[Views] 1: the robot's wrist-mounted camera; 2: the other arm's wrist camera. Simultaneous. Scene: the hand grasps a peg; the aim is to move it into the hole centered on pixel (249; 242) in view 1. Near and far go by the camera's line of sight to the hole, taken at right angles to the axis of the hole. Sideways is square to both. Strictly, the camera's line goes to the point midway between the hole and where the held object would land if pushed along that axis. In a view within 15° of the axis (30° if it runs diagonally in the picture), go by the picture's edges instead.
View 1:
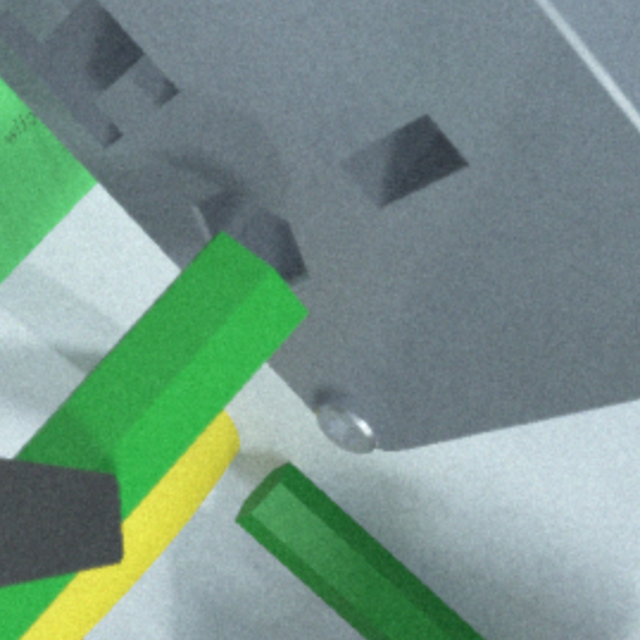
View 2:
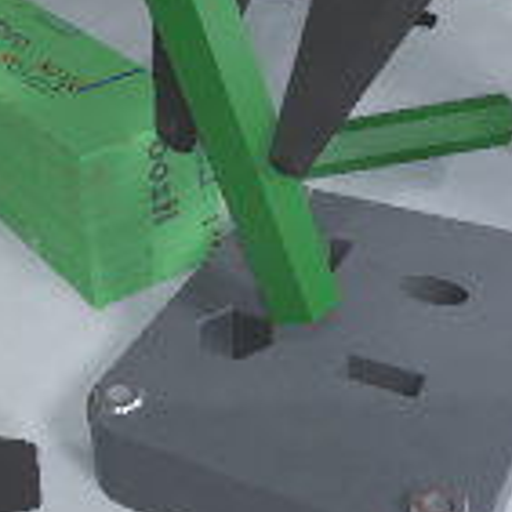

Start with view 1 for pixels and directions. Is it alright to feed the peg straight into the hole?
No. Swing the peg's tail end 20 degrees toward the viewer, pivoting on its leading end. Twist it 8 degrees clockwise, as seen from its tail end. Move the peg 2.4 mm to the left and 10.1 mm away from the viewer. Then slide it straight in.
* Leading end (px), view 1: (258, 275)
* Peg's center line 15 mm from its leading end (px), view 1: (133, 415)
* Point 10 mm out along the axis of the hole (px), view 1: (186, 316)
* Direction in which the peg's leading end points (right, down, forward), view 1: [0.66, -0.74, 0.14]
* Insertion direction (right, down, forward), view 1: [0.56, -0.69, 0.47]
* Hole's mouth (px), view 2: (234, 332)
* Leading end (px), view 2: (303, 304)
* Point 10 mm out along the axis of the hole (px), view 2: (234, 276)
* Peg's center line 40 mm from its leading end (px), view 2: (200, 30)
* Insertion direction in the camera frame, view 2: [0.09, 0.76, 0.64]
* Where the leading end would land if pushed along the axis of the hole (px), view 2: (300, 351)
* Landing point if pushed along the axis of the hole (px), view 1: (313, 208)
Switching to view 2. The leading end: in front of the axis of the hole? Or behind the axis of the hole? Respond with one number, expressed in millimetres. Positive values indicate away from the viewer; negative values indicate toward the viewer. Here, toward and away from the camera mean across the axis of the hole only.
-4.2
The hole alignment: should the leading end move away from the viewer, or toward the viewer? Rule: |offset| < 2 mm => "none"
Away
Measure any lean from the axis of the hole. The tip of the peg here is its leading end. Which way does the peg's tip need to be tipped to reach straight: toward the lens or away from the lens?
Away from the lens, by 6°.
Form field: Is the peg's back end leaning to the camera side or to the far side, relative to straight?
The back end leans 6° to the far side.
